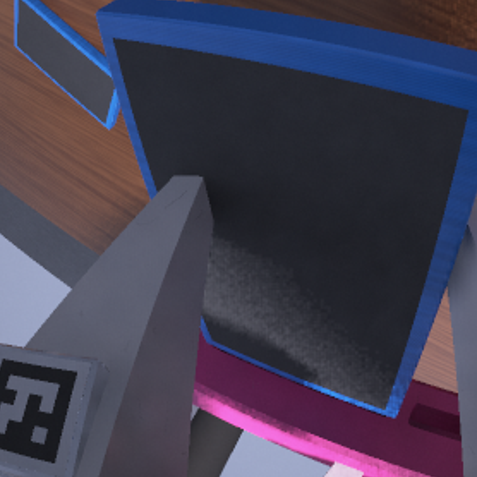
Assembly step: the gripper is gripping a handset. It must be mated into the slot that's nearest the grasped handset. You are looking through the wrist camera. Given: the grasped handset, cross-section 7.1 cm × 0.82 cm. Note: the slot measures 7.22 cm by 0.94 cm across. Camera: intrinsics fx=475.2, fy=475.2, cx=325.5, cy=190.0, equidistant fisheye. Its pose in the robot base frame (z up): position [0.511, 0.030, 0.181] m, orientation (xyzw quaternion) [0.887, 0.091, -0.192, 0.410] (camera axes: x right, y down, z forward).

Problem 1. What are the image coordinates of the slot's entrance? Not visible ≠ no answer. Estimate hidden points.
(299, 372)
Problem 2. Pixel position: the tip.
(300, 371)
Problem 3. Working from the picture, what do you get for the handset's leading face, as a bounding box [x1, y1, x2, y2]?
[207, 326, 401, 417]
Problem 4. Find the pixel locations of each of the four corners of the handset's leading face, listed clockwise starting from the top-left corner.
(217, 326), (401, 398), (394, 417), (207, 341)
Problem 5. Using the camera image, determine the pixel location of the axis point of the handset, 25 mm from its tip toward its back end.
(296, 337)
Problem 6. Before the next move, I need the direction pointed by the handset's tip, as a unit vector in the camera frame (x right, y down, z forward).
[0.00, 0.72, 0.70]
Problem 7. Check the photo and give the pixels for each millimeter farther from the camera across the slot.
2.4
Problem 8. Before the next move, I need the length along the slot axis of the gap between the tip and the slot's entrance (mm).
14.5
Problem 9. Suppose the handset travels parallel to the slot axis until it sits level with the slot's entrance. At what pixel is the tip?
(301, 387)
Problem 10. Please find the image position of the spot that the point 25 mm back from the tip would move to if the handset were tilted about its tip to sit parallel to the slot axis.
(296, 337)
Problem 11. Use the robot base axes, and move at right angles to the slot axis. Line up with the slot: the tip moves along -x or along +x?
-x
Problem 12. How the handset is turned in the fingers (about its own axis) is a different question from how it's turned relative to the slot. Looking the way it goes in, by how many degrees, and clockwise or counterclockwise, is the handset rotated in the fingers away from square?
It's rotated 23° clockwise away from square.
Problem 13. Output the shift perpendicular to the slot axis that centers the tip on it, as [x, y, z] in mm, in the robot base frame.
[-3.4, -0.6, -5.2]
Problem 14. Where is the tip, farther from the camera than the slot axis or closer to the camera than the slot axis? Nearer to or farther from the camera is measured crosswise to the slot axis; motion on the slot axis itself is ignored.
Closer
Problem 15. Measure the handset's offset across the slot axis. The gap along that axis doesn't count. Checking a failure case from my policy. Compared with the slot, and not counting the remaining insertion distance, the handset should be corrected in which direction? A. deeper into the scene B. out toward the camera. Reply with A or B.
A
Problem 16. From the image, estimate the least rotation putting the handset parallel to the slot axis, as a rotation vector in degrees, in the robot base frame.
[0, 0, 0]
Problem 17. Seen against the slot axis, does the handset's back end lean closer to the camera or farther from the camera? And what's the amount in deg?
0°
